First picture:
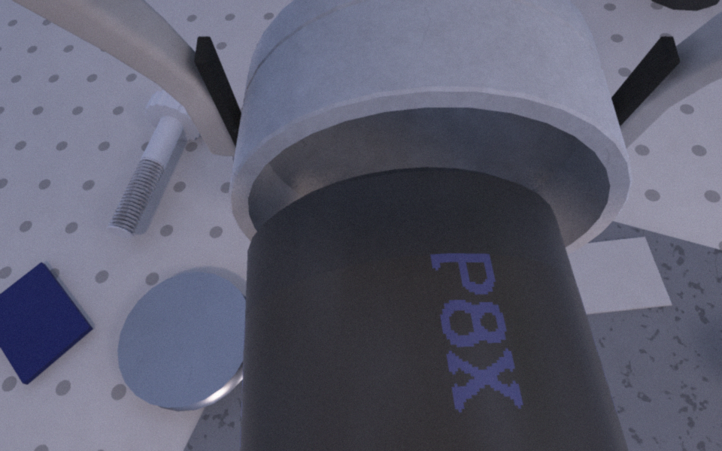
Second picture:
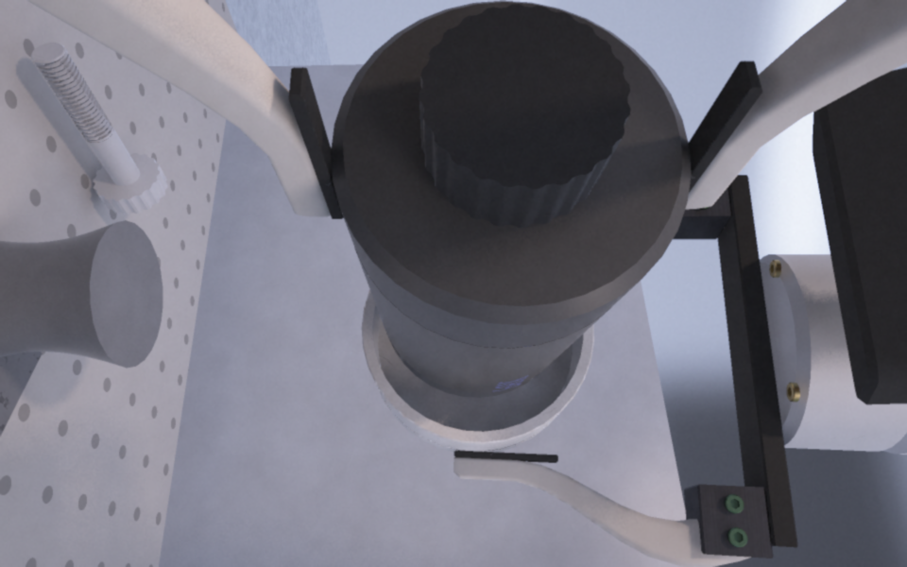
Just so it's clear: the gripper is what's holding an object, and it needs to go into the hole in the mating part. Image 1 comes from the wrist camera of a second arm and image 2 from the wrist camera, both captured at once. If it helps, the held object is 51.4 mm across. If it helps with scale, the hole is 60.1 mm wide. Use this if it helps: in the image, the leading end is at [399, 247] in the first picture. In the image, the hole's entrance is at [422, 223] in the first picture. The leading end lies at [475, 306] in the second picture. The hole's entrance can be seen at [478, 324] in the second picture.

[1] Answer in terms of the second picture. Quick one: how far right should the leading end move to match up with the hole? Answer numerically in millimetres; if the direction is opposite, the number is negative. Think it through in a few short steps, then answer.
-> Leading end at [475, 306], hole at [478, 324]
Gap along the axis ≈ 4.1 mm
Pushed straight in, it lands at [474, 310]
Its miss has a component of 5.8 px left
Scale that way ≈ 3.5 px/mm
Offset = 5.8 / 3.5 = 1.7 mm
Answer: 1.7

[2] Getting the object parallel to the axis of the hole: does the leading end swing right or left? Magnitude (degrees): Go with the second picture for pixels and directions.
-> right, 1°

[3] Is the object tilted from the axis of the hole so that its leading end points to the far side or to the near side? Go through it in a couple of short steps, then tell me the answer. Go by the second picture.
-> Leading end at [475, 306]
50 mm back along its center line: [489, 244]
If it were straight, that would be at [486, 223]
The difference has a component of 19.0 px to the near side
At about 4.39 px/mm, that's 19.0 / 4.39 = 4.3 mm
Its tail end leans asin(4.3 / 50) = 5° that way, so its leading end points to the far side
Answer: far side

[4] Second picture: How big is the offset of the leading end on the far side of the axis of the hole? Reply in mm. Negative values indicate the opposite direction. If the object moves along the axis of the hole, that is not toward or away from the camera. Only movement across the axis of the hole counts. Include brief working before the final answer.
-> The second picture: leading end at [475, 306], hole at [478, 324]
The first picture: leading end at [399, 247], hole at [422, 223]
Let g be the gap along the axis, d the offset away from the second picture's camera, and s the offset to the right in the second picture
s ≈ -1.6 mm
In the second picture it looks 4.9 mm out along the axis: 0.31 g + 0.95 d + 0.01 s = 4.9
In the first picture it looks 4.0 mm out along the axis: 0.88 g - 0.11 d - 0.46 s = 4.0
Solving: g = 4.2 mm, d = 3.8 mm
Answer: 3.8
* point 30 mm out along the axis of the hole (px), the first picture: [431, 403]
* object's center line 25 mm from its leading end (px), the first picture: [418, 396]
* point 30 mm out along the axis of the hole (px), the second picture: [484, 285]
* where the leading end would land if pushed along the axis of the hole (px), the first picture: [398, 226]
